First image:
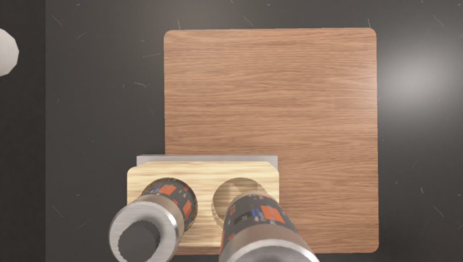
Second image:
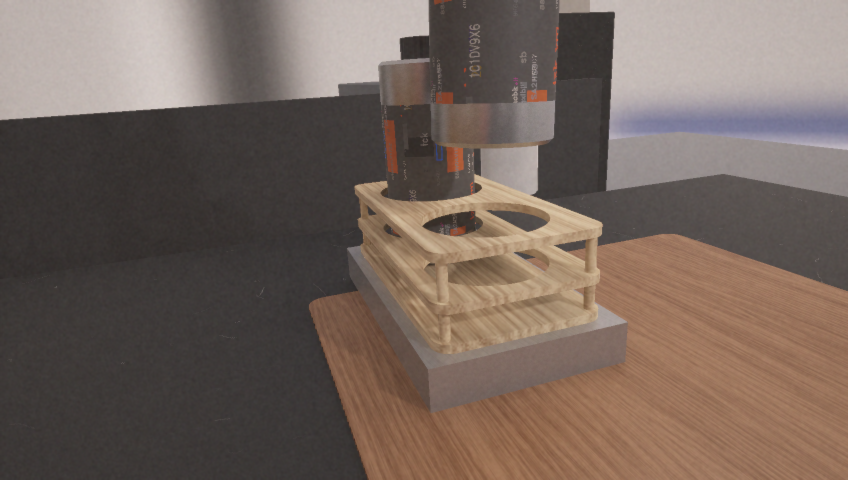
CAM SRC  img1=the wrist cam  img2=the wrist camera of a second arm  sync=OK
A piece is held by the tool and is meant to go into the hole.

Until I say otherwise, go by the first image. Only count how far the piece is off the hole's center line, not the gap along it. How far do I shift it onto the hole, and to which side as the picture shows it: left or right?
10.4 mm to the left
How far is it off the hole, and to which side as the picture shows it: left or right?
10.4 mm to the right
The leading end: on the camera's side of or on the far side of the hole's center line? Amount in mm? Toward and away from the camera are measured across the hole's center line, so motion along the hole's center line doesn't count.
2.3 mm to the far side
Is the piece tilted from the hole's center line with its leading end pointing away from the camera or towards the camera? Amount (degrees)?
2° away
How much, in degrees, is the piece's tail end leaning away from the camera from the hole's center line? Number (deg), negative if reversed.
-2
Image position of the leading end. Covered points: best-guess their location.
(254, 220)
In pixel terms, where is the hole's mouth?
(240, 207)
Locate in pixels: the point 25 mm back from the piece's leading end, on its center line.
(256, 229)
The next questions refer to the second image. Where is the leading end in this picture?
(491, 142)
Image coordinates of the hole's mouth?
(484, 217)
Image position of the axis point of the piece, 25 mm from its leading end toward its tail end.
(492, 83)
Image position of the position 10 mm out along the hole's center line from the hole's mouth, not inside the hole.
(483, 197)
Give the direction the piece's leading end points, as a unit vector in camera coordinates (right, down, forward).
[0.03, 0.96, 0.28]
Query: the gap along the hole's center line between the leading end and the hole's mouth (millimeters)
37.6
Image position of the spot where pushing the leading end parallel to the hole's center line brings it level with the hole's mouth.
(493, 223)
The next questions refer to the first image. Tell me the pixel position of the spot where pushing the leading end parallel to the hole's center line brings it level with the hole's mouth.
(251, 207)
